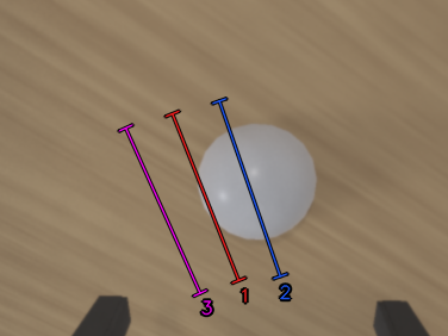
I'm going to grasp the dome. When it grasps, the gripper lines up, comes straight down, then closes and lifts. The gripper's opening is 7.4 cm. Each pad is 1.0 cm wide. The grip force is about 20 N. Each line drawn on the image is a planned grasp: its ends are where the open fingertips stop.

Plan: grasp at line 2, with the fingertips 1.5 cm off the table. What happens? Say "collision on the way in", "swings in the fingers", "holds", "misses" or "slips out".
slips out
